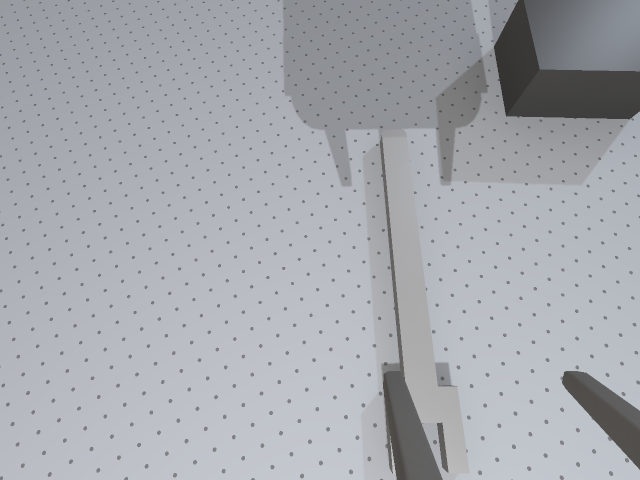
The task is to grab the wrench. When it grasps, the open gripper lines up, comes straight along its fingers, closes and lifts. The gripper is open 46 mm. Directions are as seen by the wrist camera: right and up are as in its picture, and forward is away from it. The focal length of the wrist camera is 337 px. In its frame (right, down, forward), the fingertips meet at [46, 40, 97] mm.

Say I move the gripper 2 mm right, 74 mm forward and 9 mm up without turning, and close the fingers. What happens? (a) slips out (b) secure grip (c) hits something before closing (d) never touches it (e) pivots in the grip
d

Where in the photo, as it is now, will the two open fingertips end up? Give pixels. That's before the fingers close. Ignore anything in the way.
[370, 299] and [462, 299]

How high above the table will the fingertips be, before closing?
13 mm
